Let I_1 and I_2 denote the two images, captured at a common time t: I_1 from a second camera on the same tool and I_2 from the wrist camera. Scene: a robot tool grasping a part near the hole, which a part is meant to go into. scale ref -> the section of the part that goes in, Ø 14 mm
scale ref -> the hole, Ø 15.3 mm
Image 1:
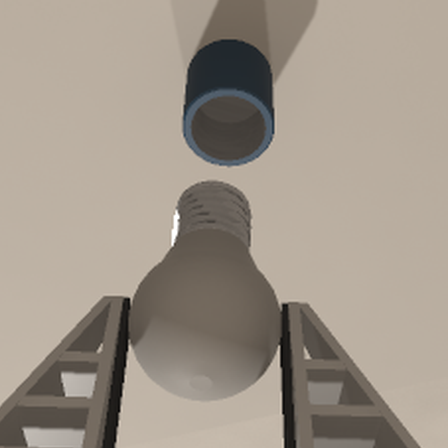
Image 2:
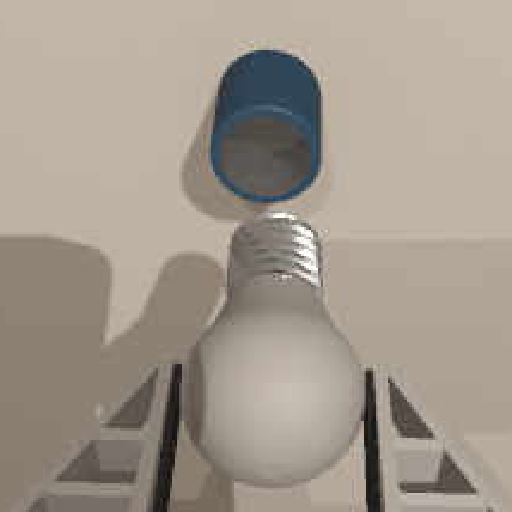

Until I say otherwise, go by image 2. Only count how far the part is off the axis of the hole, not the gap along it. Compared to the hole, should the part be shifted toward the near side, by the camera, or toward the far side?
Toward the far side, 0.9 mm.
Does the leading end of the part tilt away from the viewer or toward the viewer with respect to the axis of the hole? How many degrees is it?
2 degrees toward
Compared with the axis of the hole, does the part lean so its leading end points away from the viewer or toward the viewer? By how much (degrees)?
2 degrees toward
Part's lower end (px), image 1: (213, 210)
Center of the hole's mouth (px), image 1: (228, 129)
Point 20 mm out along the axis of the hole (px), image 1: (227, 191)
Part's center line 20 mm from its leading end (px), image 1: (208, 284)
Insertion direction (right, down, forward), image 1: [0.01, -0.76, 0.65]
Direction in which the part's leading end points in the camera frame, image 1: [0.02, -0.73, 0.68]
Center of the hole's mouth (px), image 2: (265, 158)
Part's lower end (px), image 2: (275, 246)
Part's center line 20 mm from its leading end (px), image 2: (273, 343)
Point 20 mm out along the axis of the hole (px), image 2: (260, 231)
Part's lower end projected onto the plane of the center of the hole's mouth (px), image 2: (279, 154)
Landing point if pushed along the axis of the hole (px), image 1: (216, 132)
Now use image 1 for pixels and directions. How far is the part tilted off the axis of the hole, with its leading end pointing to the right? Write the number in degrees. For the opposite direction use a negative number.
1
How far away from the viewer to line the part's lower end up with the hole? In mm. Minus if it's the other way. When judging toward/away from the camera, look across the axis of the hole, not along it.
-0.8
